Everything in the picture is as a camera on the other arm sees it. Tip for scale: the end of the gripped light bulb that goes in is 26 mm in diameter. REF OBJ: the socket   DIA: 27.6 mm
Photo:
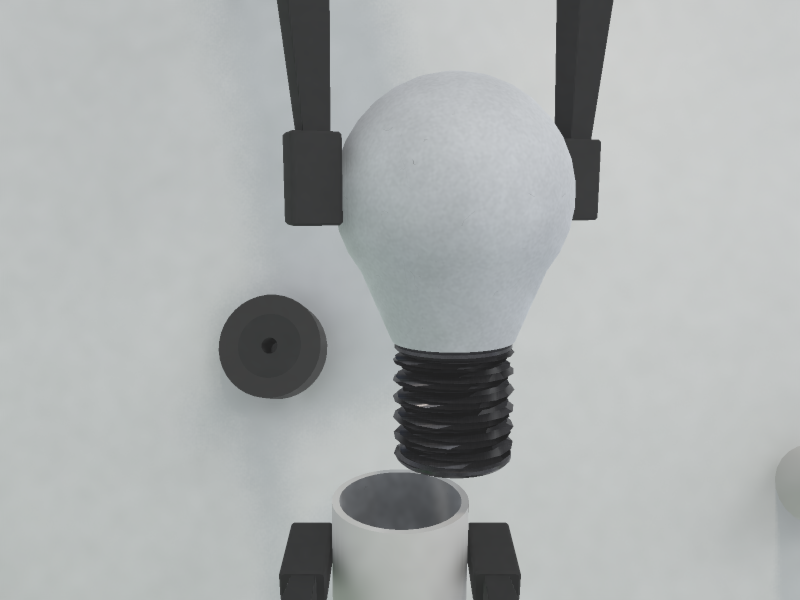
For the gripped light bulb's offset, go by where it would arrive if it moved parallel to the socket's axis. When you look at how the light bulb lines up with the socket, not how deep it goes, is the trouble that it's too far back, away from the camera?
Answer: No
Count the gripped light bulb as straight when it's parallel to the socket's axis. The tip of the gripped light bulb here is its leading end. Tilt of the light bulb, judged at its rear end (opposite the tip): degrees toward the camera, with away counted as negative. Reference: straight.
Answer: -2°
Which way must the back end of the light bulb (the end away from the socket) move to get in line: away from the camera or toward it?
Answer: Toward it
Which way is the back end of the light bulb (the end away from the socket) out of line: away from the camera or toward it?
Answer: Away from the camera
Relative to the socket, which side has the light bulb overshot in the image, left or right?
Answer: Right
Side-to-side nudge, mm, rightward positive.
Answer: -11.5 mm
